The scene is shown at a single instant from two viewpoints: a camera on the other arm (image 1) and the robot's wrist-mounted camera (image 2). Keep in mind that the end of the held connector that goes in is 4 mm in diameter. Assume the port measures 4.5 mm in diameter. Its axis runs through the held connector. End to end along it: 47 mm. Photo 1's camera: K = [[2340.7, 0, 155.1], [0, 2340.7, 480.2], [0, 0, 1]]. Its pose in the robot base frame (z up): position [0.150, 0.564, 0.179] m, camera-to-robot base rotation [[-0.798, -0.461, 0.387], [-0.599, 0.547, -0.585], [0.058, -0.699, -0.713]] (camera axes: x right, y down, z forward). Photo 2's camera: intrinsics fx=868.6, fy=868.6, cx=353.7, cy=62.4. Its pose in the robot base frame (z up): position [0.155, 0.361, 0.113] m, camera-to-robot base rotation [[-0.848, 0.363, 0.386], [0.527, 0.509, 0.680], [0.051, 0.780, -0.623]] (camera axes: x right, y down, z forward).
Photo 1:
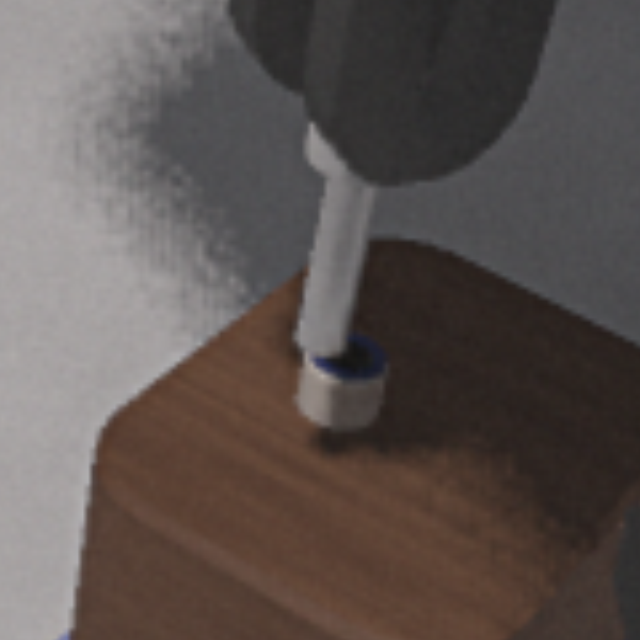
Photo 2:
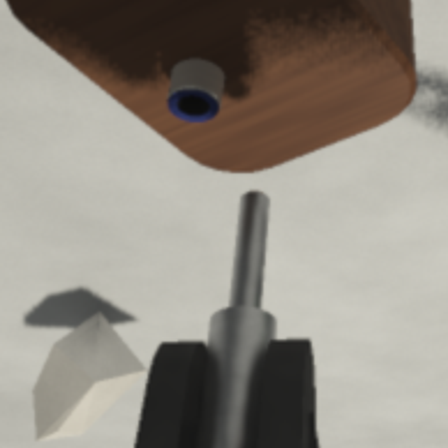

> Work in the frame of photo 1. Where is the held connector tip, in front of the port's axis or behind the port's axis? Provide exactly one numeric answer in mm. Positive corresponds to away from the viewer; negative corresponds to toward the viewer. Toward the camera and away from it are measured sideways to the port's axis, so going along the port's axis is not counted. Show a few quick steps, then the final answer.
Photo 1: tip at [320, 346], port at [348, 356]
Photo 2: tip at [255, 196], port at [193, 105]
Let g be the gap along the axis, d the offset away from photo 1's camera, and s the offset to the right in photo 1
s ≈ -2.4 mm
In photo 1 it looks 0.3 mm out along the axis: 0.8 g + 0.6 d = 0.3
In photo 2 it looks 10.0 mm across the axis (right is positive): -0.95 d + 0.32 s = 10.0
Solving: g = 8.9 mm, d = -11.3 mm
Answer: -11.3
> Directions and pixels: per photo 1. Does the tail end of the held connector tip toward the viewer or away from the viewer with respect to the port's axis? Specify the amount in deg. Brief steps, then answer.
If it were straight, the held connector would be seen about 53° from end-on
It's seen about 53° from end-on
Its tail end leans 53 - 53 = 0°
Answer: 0°
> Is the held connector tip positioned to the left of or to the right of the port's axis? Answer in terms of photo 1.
left
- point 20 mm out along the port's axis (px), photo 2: [171, 235]
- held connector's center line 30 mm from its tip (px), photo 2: [234, 424]
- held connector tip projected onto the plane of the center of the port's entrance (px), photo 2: [260, 143]
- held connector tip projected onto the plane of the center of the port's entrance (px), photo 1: [302, 431]
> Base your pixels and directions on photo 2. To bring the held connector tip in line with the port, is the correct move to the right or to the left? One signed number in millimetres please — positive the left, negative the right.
+9.6
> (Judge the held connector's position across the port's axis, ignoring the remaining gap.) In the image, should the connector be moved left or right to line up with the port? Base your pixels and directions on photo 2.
Left
